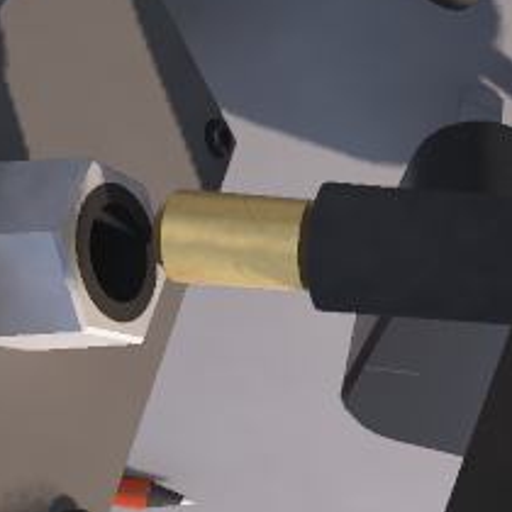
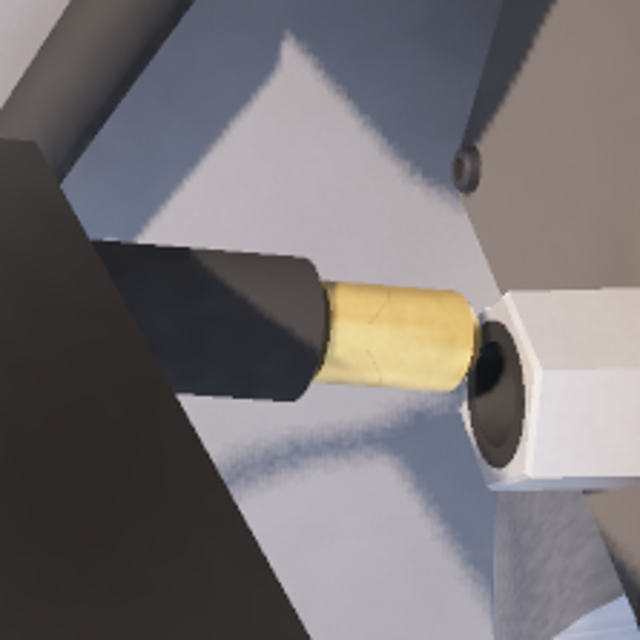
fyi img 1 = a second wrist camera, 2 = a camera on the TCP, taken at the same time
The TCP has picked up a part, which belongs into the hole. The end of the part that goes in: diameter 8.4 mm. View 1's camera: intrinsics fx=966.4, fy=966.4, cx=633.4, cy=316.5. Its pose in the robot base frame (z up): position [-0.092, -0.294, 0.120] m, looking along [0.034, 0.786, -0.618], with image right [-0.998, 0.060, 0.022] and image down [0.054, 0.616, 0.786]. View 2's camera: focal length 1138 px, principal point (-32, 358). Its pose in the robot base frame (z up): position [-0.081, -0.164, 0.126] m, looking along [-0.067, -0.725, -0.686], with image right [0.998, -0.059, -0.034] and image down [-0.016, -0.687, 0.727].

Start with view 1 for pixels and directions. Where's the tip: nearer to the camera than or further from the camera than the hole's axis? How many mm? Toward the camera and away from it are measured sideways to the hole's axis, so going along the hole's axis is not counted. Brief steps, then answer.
View 1: tip at (165, 234), hole at (119, 253)
View 2: tip at (461, 342), hole at (494, 394)
Let g be the gap along the axis, d the offset away from view 1's camera, and s the offset downward in view 1
s ≈ -1.4 mm
In view 1 it looks 3.9 mm out along the axis: 0.86 g + 0.5 d = 3.9
In view 2 it looks -4.3 mm across the axis (down is positive): -1.0 d + 0.08 s = -4.3
Solving: g = 2.1 mm, d = 4.2 mm
Final answer: Further, 4.2 mm
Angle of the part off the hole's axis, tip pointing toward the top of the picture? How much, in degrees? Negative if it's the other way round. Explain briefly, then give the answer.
Tip at (165, 234)
20 mm back along its center line: (391, 251)
If it were straight, that would be at (385, 219)
The difference has a component of 33.1 px toward the bottom of the picture
At about 11.16 px/mm, that's 33.1 / 11.16 = 3.0 mm
Its back end leans asin(3.0 / 20) = 9° that way, so its tip points toward the top of the picture
Final answer: 9
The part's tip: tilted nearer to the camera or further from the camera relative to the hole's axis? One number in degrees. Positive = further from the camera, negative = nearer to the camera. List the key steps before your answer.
If it were straight, the part would be seen about 62° from end-on
It's seen about 68° from end-on
Its back end leans 68 - 62 = 6° further from the camera, so its tip points nearer to the camera
Final answer: -6
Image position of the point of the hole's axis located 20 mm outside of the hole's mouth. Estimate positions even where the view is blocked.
(348, 237)
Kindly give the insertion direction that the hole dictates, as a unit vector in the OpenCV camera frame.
[-1.00, 0.06, 0.04]
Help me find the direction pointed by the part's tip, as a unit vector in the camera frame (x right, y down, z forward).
[-0.99, -0.07, -0.08]
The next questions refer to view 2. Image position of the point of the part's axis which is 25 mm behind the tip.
(161, 319)
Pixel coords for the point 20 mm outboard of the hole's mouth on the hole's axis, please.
(242, 399)
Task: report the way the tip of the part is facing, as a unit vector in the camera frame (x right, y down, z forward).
[0.99, 0.07, 0.08]
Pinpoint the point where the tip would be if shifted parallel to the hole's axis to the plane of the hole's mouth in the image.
(487, 341)
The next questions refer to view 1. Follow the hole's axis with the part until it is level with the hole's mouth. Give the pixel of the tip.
(143, 235)
